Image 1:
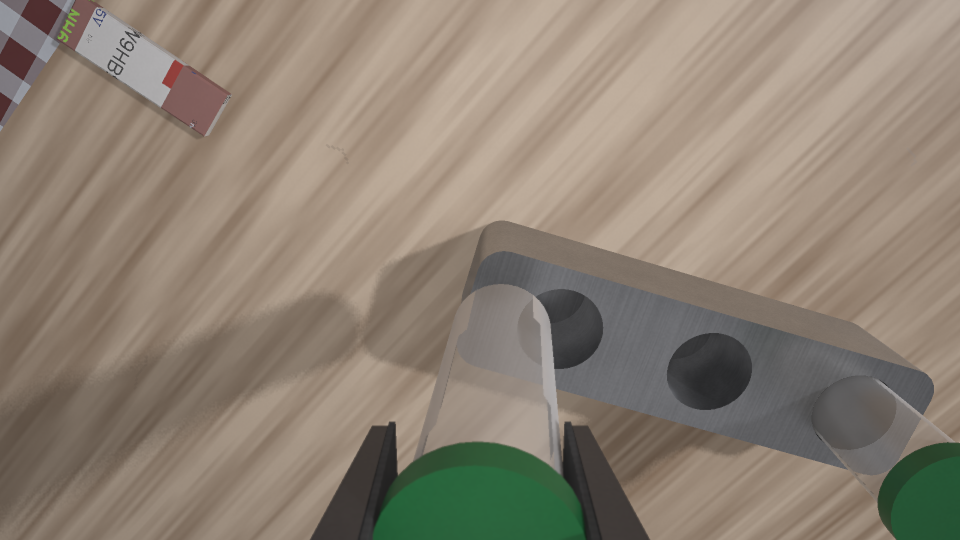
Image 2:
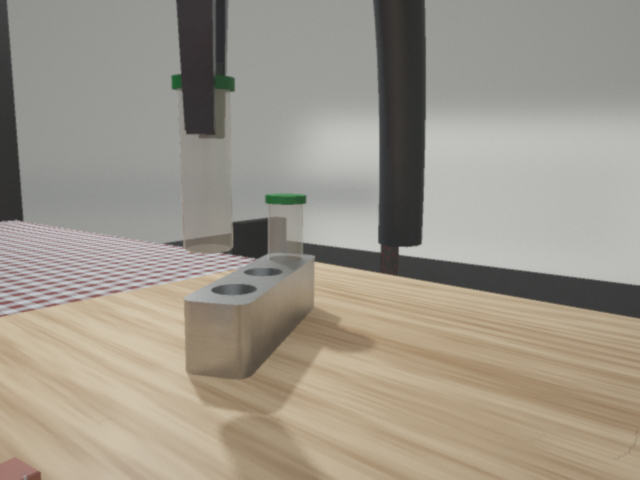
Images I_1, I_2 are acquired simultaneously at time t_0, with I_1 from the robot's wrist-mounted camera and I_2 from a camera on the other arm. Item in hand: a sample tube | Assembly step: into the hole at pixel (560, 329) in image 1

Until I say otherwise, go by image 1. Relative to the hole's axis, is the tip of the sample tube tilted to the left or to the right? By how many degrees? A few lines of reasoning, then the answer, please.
Tip at (501, 329)
50 mm back along its center line: (491, 433)
If it were straight, that would be at (506, 434)
The difference has a component of 14.8 px to the left
At about 5.59 px/mm, that's 14.8 / 5.59 = 2.6 mm
Its tail end leans asin(2.6 / 50) = 3° that way, so its tip points to the right
Answer: Right, 3 degrees
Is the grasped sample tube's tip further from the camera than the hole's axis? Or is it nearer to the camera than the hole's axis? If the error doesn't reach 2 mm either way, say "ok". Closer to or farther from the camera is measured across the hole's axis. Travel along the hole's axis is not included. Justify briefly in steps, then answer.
Image 1: tip at (501, 329), hole at (560, 329)
Image 2: tip at (208, 248), hole at (234, 289)
Let g be the gap along the axis, d the offset away from image 1's camera, and s the offset to the right in image 1
s ≈ -15.3 mm
In image 1 it looks -3.7 mm out along the axis: 0.39 g + 0.92 d + 0.09 s = -3.7
In image 2 it looks 20.6 mm out along the axis: 0.97 g + 0.01 d + 0.25 s = 20.6
Solving: g = 25.3 mm, d = -13.3 mm
Answer: Nearer
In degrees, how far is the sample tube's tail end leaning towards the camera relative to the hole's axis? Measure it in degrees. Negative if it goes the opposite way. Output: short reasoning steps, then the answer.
If it were straight, the sample tube would be seen about 22° from end-on
It's seen about 22° from end-on
Its tail end leans 22 - 22 = 0°
Answer: 0
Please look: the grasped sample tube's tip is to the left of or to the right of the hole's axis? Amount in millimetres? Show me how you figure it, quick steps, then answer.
Tip at (501, 329), hole at (560, 329)
Gap along the axis ≈ 25.4 mm
Pushed straight in, it lands at (500, 295)
Its miss has a component of 53.5 px to the left
Scale that way ≈ 3.49 px/mm
Offset = 53.5 / 3.49 = 15.3 mm
Answer: Left, 15.3 mm
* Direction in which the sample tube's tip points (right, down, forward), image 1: [0.07, -0.29, 0.95]
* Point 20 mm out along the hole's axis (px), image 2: (233, 253)
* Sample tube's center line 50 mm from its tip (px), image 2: (205, 147)
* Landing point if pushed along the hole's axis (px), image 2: (209, 297)
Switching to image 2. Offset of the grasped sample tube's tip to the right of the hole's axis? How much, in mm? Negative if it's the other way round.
-12.8
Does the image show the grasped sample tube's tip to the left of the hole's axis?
Yes
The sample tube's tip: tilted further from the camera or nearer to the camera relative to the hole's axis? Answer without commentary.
Further
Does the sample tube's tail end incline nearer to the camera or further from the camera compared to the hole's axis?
Nearer
